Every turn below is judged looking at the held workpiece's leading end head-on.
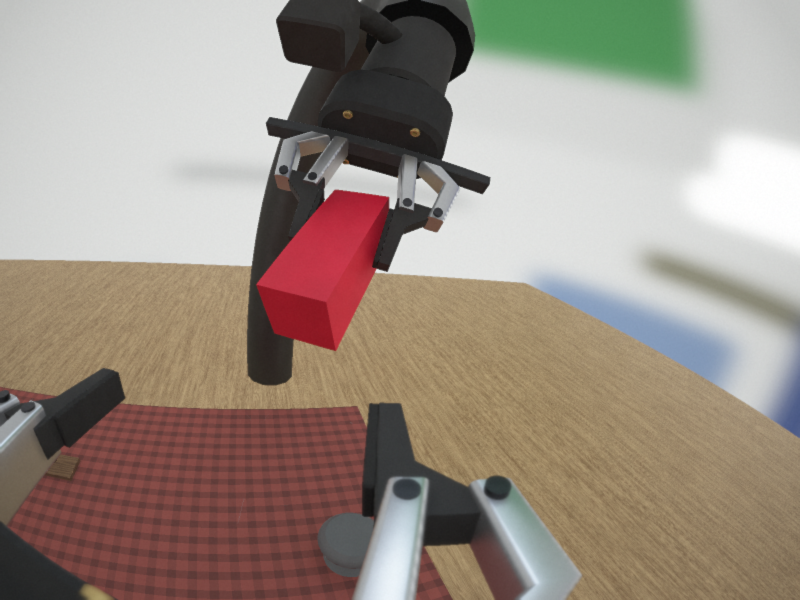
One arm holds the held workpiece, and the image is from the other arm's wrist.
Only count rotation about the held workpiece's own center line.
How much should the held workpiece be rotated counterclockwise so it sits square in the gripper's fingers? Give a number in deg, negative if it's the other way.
-14

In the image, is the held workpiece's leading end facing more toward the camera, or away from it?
toward

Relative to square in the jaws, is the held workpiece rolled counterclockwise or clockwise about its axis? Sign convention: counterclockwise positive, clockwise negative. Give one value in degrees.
14
